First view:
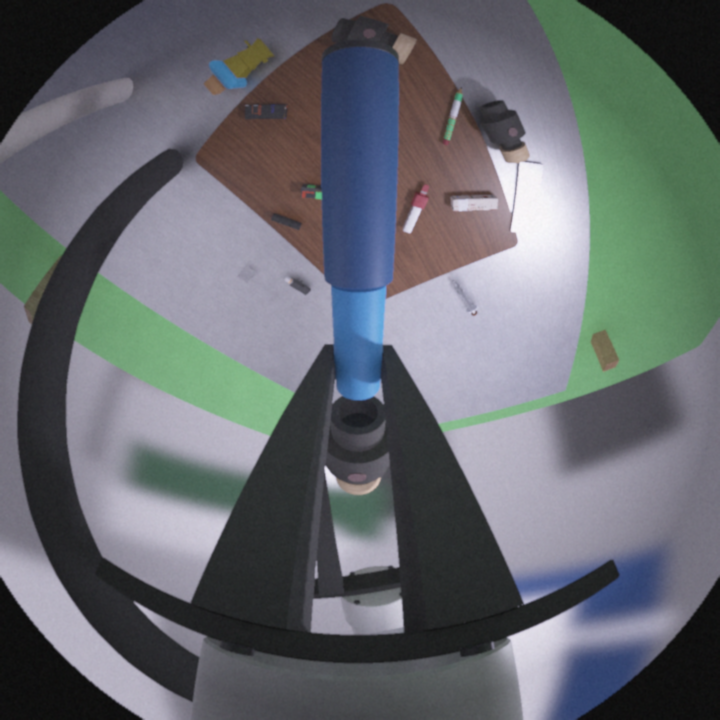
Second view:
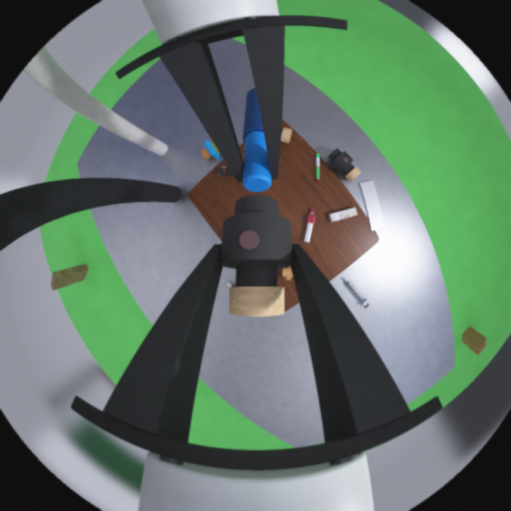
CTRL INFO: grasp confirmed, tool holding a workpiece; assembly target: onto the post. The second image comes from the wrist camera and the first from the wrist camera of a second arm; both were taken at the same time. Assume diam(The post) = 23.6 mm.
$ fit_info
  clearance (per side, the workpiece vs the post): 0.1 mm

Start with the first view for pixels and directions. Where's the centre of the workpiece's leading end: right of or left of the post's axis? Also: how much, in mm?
0 mm

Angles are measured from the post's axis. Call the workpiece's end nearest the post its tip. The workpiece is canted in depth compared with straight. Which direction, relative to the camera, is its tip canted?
Toward the camera
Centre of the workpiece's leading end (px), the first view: [357, 411]
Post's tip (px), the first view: [358, 387]
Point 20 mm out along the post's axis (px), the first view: [357, 412]
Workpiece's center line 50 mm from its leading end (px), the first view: [357, 455]
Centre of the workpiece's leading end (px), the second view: [256, 205]
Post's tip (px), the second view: [256, 185]
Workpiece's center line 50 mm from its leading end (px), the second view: [256, 269]
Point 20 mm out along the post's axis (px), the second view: [256, 206]
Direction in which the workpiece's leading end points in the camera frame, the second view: [0.00, -0.98, 0.20]
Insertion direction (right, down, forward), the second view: [0.01, -0.97, 0.24]
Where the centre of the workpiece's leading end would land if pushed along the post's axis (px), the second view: [256, 185]
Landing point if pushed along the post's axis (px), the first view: [357, 387]

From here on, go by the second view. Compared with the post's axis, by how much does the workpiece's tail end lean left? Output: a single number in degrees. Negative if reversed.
-1
